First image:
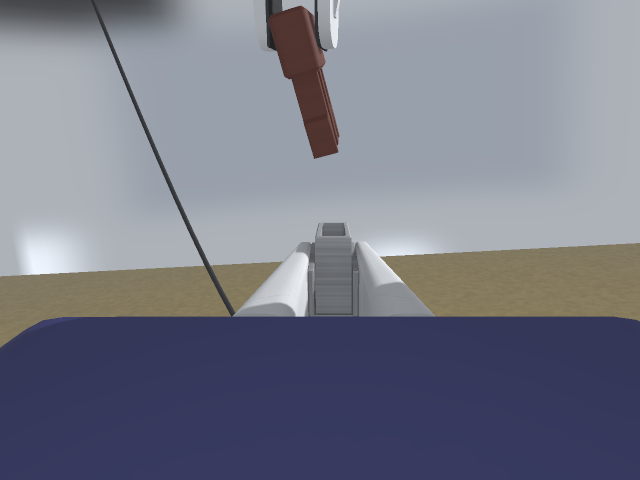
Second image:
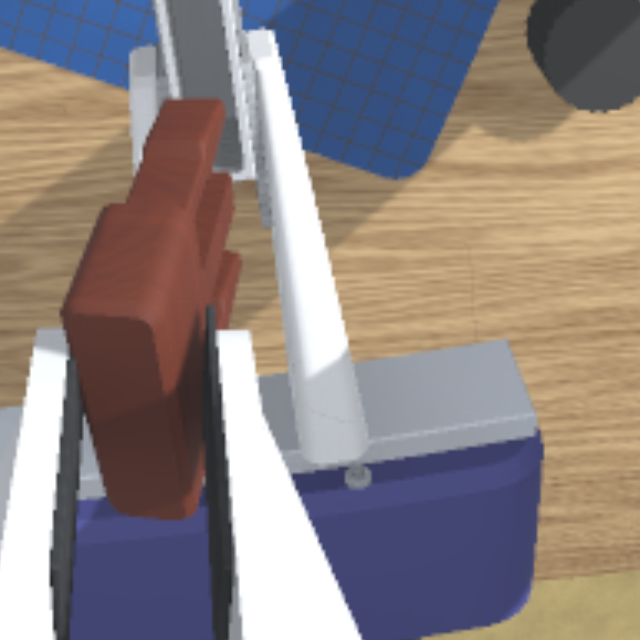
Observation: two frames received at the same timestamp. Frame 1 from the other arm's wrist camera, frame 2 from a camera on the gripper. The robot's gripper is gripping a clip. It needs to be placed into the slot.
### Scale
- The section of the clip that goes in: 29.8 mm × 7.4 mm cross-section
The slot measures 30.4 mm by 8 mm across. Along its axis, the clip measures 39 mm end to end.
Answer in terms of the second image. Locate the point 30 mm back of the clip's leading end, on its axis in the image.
[151, 361]
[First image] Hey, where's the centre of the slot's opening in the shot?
[333, 228]
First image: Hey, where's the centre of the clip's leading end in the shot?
[327, 146]
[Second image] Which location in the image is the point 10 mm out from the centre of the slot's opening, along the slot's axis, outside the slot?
[207, 104]
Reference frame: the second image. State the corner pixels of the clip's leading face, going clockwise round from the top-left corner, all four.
[163, 97], [223, 99], [242, 268], [187, 265]
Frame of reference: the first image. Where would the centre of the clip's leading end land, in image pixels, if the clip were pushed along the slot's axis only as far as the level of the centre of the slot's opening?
[328, 230]
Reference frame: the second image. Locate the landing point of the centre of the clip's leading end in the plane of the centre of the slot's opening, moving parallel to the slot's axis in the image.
[199, 111]
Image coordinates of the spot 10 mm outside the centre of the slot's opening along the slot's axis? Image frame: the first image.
[332, 199]
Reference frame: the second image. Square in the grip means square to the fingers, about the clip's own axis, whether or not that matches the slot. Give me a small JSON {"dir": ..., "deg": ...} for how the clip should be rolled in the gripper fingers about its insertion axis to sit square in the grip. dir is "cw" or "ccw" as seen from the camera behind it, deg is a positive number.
{"dir": "cw", "deg": 8}
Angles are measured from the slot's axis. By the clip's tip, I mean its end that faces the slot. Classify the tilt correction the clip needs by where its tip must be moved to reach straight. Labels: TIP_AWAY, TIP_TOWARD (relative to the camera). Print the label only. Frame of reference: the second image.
TIP_AWAY
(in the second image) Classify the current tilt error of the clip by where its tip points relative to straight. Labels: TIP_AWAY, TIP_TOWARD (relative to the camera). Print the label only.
TIP_TOWARD
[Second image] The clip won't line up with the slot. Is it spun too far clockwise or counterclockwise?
It's spun 3° too far clockwise.
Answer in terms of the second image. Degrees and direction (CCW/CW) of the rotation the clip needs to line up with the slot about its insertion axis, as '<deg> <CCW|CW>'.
3 CCW
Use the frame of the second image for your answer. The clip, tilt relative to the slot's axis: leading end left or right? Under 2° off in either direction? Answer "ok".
right
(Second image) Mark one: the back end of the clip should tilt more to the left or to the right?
right
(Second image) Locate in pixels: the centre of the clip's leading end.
[204, 187]
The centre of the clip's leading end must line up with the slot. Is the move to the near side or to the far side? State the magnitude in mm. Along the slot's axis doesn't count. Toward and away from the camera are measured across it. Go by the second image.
near side, 4.6 mm
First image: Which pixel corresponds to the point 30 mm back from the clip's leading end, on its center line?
[301, 48]
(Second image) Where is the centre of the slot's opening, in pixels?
[204, 80]
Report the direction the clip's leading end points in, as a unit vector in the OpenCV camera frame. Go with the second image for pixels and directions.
[0.24, -0.60, 0.76]
